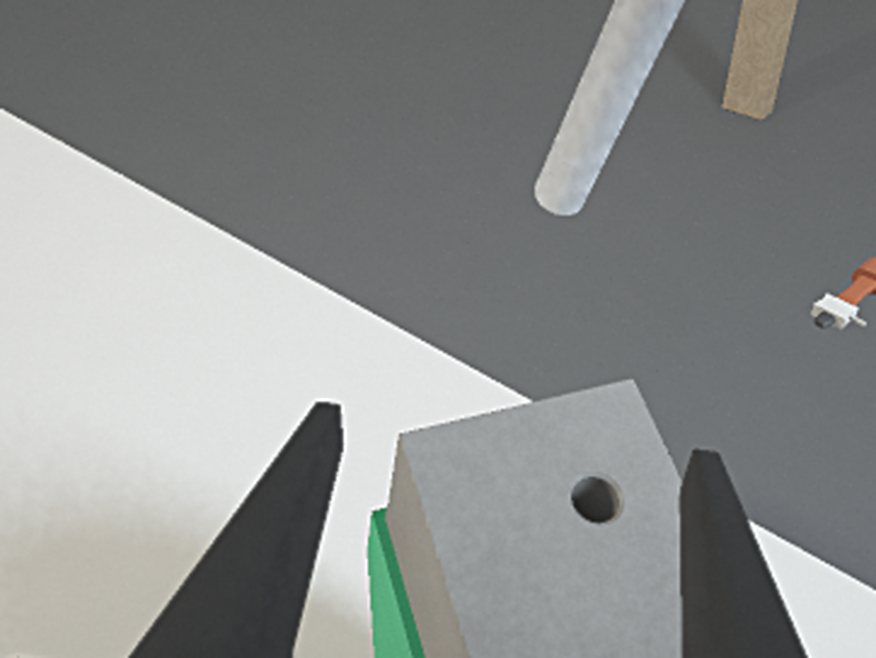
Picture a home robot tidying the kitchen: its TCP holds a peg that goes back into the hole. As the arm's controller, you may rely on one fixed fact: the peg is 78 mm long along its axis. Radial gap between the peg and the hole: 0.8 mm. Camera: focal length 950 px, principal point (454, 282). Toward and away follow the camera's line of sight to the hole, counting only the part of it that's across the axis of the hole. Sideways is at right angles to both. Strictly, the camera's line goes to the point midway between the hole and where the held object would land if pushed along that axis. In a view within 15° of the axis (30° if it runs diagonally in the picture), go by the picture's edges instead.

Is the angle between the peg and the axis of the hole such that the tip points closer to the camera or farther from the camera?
closer
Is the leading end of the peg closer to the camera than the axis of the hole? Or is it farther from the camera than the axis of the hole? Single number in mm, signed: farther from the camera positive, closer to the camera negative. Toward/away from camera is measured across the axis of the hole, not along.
12.3
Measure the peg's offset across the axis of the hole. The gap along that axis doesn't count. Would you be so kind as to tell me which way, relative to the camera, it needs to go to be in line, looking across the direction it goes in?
Toward the camera
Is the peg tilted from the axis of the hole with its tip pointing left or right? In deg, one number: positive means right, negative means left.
-4.7
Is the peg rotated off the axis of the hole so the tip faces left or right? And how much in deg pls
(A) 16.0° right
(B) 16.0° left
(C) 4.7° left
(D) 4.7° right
C
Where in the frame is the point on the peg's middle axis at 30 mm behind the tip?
(632, 37)
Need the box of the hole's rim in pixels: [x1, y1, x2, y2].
[572, 475, 620, 521]
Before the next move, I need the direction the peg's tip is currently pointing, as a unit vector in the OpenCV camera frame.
[-0.23, 0.62, 0.75]
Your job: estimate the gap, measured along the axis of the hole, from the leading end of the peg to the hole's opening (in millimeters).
58.9 mm
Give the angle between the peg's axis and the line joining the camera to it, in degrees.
48.3°
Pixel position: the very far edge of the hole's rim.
(604, 477)
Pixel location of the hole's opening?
(596, 497)
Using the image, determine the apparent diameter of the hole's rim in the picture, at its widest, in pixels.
51 px
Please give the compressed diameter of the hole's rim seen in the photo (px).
44 px
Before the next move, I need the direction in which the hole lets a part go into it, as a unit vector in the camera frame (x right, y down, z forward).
[-0.12, 0.58, 0.81]
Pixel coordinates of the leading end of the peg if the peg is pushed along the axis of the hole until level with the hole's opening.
(497, 390)
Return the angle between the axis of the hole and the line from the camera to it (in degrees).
27.2°
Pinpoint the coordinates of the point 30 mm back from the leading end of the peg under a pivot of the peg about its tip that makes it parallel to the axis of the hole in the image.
(606, 43)
